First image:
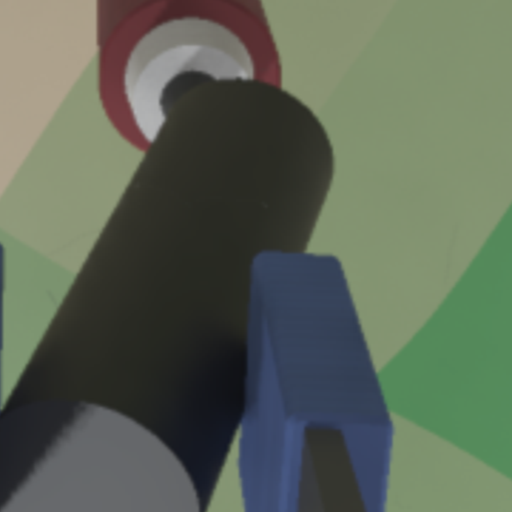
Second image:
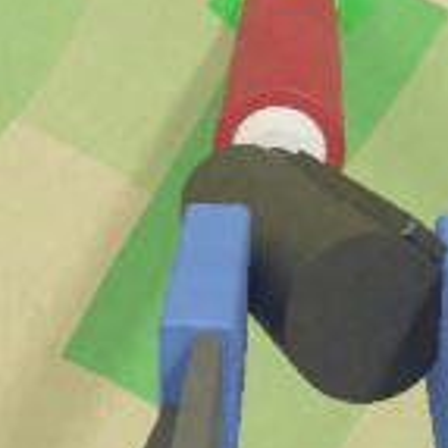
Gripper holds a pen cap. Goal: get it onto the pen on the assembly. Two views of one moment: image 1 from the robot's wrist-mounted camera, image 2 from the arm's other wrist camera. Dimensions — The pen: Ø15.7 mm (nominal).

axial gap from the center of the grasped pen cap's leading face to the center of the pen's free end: 10.7 mm
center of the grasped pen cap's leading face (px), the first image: (246, 154)
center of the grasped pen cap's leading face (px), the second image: (241, 205)
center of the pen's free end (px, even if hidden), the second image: (276, 182)
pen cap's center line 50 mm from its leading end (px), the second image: (347, 300)
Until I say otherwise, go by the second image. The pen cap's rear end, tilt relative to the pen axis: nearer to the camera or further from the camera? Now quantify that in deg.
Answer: nearer, 12.5 deg
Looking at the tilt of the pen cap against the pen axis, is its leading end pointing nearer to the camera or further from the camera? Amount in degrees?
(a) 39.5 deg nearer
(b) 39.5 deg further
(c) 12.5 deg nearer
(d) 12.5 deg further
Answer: d
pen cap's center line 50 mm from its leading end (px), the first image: (113, 437)
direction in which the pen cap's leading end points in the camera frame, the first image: [0.37, -0.46, 0.80]
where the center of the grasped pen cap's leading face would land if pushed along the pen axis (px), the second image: (244, 179)
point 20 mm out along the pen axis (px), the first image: (205, 180)
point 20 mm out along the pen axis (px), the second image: (272, 235)
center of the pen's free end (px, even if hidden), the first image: (195, 117)
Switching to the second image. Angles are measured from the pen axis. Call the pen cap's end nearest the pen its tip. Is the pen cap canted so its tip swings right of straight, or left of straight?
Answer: Left
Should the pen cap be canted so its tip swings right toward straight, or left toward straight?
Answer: Right
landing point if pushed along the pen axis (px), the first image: (238, 121)
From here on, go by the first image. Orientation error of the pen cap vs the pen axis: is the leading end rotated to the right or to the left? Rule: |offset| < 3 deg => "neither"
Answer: right
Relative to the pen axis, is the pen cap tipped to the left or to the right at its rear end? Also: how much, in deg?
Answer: left, 19.2 deg
